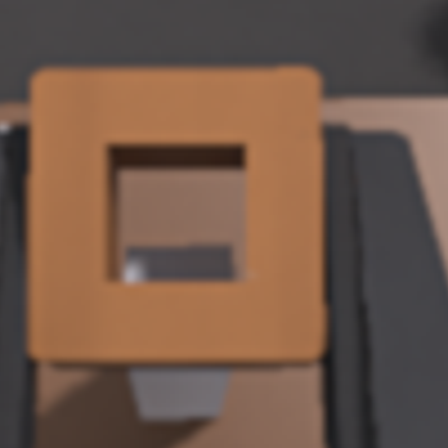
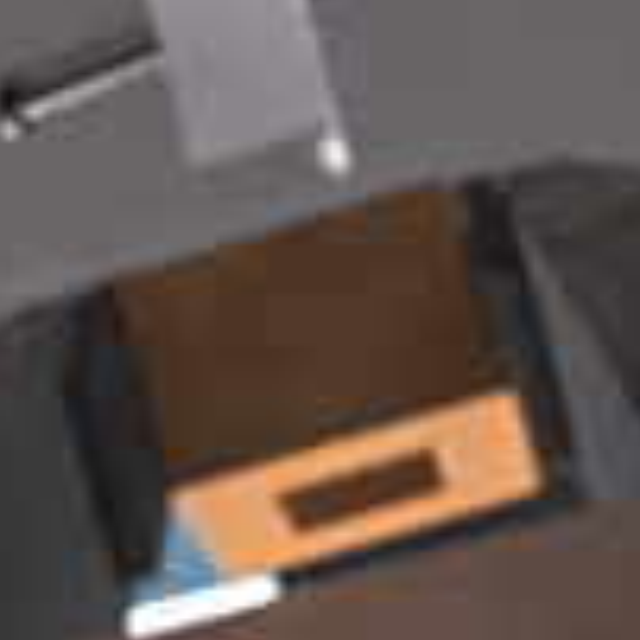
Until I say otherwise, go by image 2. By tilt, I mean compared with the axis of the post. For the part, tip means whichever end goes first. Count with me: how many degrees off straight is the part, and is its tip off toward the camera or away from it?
3 degrees, away from the camera.

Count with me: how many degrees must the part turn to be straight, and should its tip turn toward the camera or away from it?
3 degrees, toward the camera.

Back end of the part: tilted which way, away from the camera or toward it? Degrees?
Toward the camera, 3°

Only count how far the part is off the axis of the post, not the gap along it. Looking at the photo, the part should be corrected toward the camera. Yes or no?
Yes

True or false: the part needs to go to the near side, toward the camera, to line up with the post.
True
